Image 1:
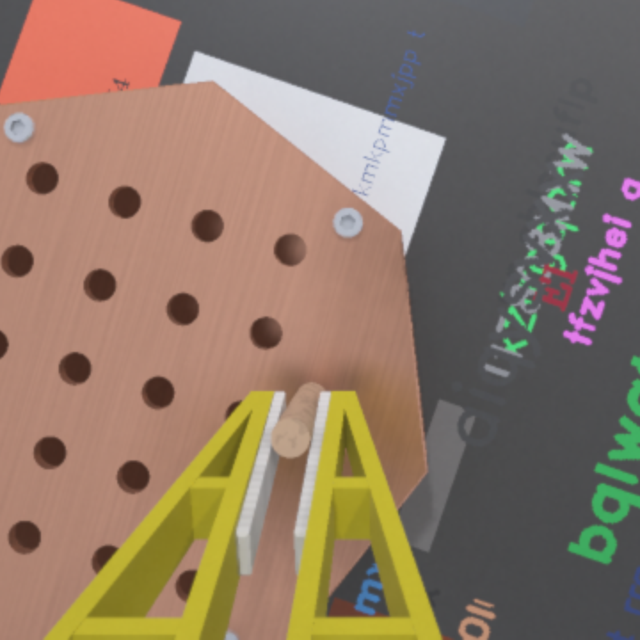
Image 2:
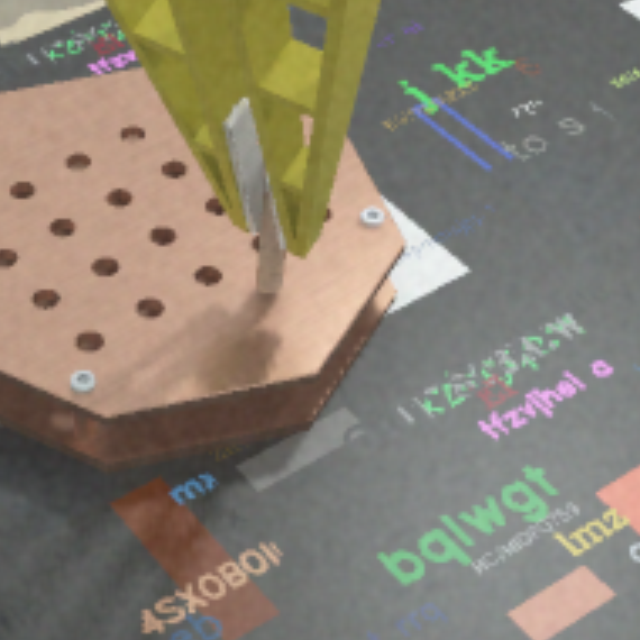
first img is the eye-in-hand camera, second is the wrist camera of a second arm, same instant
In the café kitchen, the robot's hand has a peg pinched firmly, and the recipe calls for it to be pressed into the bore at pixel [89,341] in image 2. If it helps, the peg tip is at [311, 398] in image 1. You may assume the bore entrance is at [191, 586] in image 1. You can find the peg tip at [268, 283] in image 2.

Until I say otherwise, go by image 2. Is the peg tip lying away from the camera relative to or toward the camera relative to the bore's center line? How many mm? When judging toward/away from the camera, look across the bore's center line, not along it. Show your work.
Image 2: tip at [268, 283], bore at [89, 341]
Image 1: tip at [311, 398], bore at [191, 586]
Let g be the gap along the axis, d the offset away from image 2's camera, and s the offset to the right in image 2
s ≈ 38.6 mm
In image 2 it looks 11.1 mm out along the axis: 0.69 g + 0.72 d - 0.06 s = 11.1
In image 1 it looks 0.0 mm across the axis (right is positive): -0.92 d + 0.4 s = 0.0
Solving: g = 1.9 mm, d = 16.8 mm
Answer: 16.8 mm away
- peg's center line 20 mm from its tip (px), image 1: [300, 419]
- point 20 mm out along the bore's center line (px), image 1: [165, 628]
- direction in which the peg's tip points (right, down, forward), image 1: [-0.01, 0.03, 1.00]
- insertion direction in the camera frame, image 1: [0.00, 0.04, 1.00]
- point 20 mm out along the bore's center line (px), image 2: [87, 274]
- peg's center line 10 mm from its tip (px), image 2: [272, 250]
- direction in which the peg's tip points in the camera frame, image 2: [0.03, 0.59, 0.81]
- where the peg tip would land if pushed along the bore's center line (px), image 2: [268, 290]
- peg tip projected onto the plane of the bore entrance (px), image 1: [312, 396]
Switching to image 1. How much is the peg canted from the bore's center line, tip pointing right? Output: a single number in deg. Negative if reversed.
-1
